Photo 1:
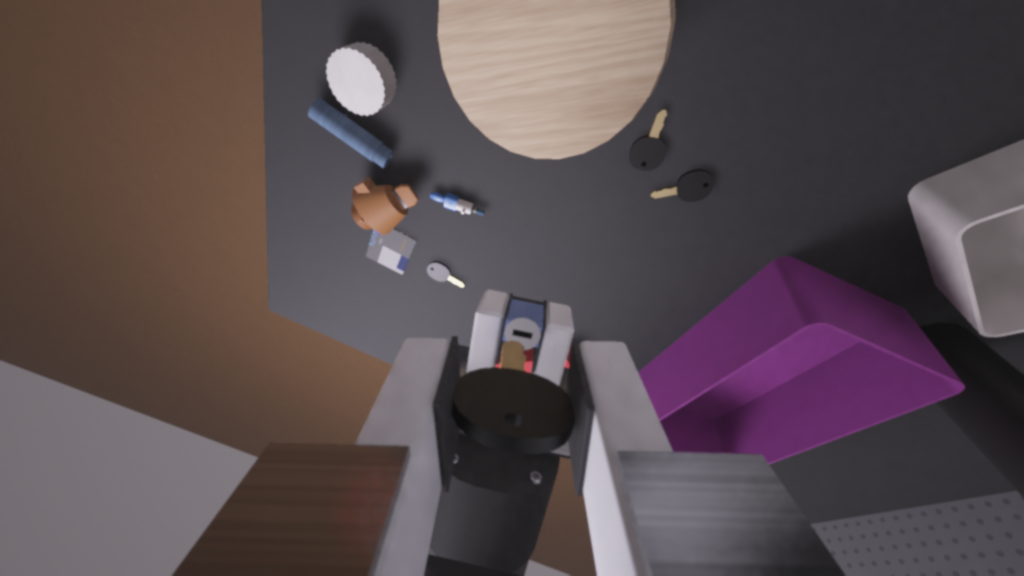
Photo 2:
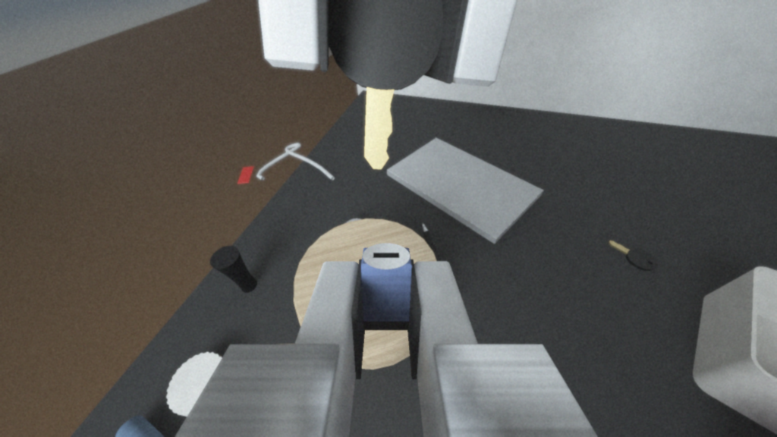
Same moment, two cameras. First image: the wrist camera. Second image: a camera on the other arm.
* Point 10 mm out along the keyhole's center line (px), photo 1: (520, 347)

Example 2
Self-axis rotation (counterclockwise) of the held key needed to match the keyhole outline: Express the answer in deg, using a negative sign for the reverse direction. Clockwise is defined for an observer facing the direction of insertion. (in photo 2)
-0.7

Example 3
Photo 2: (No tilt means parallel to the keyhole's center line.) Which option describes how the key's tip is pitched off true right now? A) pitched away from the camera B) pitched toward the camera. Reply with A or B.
B
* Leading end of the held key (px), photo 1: (514, 344)
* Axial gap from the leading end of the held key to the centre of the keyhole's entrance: 22.3 mm

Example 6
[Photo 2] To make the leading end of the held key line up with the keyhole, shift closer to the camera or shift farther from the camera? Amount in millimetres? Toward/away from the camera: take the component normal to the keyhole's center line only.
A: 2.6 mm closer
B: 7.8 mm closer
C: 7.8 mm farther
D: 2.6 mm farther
B

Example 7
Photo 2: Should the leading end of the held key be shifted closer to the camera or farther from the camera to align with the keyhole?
Closer
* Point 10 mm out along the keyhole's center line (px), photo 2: (386, 222)
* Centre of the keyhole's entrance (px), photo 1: (522, 334)
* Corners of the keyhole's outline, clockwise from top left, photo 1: (513, 329), (532, 333), (531, 339), (512, 335)

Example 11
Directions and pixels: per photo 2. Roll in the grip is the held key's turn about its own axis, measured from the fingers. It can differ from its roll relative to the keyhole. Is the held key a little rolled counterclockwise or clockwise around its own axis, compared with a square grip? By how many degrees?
9.1° clockwise

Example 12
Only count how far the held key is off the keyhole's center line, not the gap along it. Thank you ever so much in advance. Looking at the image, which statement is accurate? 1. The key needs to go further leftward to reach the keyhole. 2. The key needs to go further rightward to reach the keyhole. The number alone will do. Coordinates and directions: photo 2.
2
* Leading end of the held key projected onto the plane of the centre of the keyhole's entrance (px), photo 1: (520, 313)
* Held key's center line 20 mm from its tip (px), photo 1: (513, 377)

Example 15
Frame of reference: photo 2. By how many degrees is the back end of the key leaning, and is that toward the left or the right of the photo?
3.7°, toward the right.

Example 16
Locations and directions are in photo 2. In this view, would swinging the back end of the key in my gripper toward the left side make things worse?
No
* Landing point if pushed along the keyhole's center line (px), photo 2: (378, 241)
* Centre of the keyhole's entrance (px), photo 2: (386, 255)
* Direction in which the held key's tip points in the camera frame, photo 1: [0.02, -0.25, 0.97]
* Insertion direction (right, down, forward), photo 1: [0.10, -0.35, 0.93]
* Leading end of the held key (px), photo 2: (377, 168)
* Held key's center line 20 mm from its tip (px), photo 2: (381, 85)

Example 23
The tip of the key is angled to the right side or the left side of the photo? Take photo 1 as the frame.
It is angled to the left side.

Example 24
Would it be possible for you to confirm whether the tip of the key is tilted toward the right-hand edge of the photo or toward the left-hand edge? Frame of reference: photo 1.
It is tilted toward the left-hand edge.

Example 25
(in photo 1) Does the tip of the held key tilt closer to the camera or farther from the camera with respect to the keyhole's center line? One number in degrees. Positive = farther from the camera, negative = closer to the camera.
+6.2

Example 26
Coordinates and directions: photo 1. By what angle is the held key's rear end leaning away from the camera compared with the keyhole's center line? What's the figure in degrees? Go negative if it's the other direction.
-6.2
